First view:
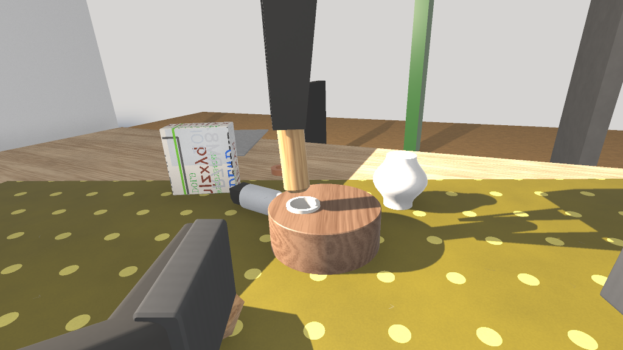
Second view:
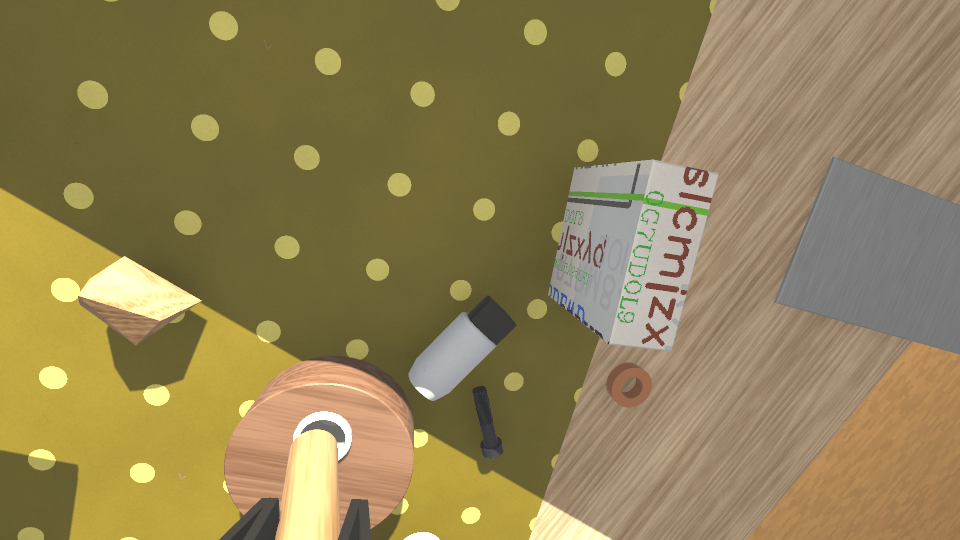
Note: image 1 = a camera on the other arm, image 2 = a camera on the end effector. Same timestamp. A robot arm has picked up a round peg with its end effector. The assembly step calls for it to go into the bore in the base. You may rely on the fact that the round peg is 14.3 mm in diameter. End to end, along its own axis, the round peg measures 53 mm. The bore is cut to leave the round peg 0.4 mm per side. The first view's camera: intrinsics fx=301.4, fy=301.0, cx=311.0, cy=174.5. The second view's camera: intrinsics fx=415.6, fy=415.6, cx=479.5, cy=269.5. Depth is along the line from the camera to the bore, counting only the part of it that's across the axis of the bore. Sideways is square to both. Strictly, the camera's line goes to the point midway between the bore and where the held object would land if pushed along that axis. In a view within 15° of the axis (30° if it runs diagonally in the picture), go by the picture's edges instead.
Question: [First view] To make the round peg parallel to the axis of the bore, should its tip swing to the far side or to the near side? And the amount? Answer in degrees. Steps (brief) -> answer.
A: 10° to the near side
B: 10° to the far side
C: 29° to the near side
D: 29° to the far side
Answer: If it were straight, the round peg would be seen about 67° from end-on
It's seen about 77° from end-on
Its tail end leans 77 - 67 = 10° to the far side, so its tip points to the near side
Answer: B

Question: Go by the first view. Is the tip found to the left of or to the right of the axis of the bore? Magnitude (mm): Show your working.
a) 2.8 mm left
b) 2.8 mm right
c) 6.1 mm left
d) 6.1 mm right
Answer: Tip at [297, 190], bore at [303, 203]
Gap along the axis ≈ 8.3 mm
Pushed straight in, it lands at [298, 204]
Its miss has a component of 5.1 px left
Scale that way ≈ 1.79 px/mm
Offset = 5.1 / 1.79 = 2.8 mm
Answer: a

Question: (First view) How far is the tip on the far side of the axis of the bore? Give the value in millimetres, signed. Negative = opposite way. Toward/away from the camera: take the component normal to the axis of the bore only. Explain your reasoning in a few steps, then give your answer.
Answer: The first view: tip at [297, 190], bore at [303, 203]
The second view: tip at [314, 447], bore at [322, 440]
Let g be the gap along the axis, d the offset away from the first view's camera, and s the offset to the right in the first view
s ≈ -2.8 mm
In the first view it looks 6.9 mm out along the axis: 0.9 g + 0.43 d = 6.9
In the second view it looks -1.8 mm across the axis (right is positive): 0.98 d + 0.2 s = -1.8
Solving: g = 8.3 mm, d = -1.3 mm
Answer: -1.3
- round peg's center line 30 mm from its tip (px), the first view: [291, 136]
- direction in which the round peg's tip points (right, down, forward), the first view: [0.10, 0.98, 0.18]
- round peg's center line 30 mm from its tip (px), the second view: [309, 512]
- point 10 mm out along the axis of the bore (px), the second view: [316, 458]
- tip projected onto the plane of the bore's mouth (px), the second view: [319, 432]
